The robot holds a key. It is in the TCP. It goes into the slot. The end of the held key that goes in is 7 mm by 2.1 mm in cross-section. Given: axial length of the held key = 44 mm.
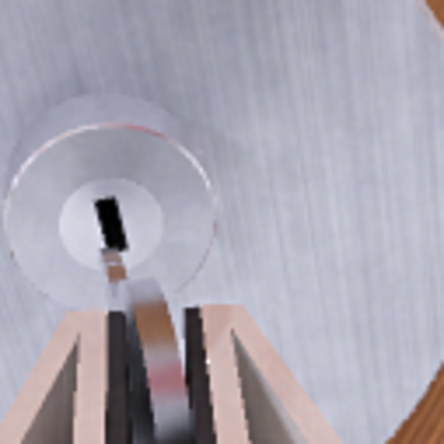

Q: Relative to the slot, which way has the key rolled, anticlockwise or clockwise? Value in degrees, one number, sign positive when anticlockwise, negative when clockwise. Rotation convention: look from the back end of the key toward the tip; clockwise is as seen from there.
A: -9.7

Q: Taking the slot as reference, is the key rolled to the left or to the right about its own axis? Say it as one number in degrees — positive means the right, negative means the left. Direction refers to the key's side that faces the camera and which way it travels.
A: 9.7

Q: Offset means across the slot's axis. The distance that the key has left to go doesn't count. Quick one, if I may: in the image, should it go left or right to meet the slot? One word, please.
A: right

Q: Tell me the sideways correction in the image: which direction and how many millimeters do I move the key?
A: Right, 0.8 mm

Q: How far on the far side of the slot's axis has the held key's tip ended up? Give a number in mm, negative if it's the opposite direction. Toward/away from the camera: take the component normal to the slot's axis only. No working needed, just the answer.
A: -0.1

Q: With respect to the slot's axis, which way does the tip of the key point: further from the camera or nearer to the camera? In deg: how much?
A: 1.9 degrees nearer

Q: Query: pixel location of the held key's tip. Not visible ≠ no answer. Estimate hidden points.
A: (108, 255)

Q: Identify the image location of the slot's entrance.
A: (111, 225)

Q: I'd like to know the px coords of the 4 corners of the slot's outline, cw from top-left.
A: (93, 201), (115, 195), (129, 249), (107, 254)

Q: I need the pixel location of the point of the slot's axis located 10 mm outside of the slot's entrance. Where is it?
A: (116, 264)

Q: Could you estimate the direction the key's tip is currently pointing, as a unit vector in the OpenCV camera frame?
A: [-0.20, -0.57, 0.79]

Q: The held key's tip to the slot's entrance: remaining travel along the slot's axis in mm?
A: 7.8 mm

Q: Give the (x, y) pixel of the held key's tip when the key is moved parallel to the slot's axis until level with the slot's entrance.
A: (104, 226)

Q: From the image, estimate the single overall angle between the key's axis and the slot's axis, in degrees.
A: 4.9
